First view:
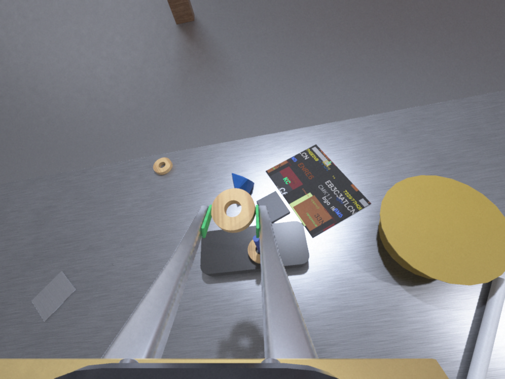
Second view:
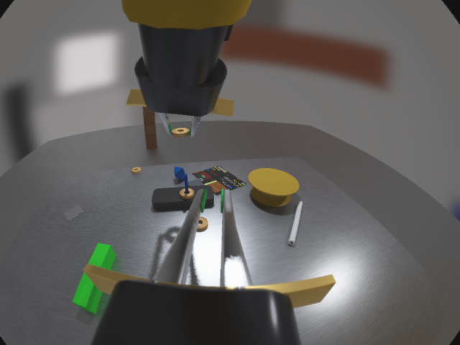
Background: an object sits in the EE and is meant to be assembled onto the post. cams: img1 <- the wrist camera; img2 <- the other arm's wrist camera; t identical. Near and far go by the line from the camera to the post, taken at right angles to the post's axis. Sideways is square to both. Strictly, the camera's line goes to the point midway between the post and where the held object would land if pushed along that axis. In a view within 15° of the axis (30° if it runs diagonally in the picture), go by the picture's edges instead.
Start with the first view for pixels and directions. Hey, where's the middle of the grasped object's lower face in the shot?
[234, 211]
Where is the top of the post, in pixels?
[255, 238]
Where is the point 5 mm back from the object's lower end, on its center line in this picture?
[233, 209]
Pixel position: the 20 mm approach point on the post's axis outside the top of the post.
[253, 231]
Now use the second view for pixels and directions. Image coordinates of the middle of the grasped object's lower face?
[180, 134]
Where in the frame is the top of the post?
[185, 174]
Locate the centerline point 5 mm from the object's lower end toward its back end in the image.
[180, 131]
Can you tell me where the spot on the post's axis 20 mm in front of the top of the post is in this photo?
[185, 164]
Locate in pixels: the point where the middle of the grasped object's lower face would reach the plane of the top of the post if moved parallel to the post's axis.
[183, 176]
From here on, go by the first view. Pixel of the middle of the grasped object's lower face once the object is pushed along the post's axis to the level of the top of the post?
[251, 244]
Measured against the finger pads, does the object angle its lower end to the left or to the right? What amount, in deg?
8° right
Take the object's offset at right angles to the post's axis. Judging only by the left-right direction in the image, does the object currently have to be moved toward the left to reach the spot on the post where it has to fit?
No
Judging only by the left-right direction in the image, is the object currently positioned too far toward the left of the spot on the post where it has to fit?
Yes
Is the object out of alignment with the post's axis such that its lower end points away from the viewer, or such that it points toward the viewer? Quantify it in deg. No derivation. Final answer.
4° away
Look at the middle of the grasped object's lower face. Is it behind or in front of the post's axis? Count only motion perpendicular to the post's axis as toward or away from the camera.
In front
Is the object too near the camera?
Yes
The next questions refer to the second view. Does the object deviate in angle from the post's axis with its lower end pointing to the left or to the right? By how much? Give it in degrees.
0°
